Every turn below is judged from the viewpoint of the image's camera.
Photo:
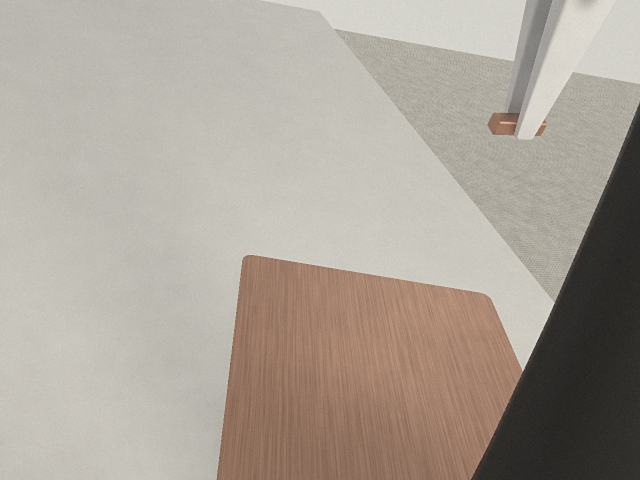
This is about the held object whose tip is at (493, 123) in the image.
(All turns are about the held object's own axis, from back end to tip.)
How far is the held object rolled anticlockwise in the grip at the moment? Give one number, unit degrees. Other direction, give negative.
-14
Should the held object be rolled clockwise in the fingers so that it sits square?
no
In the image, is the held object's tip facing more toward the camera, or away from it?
toward
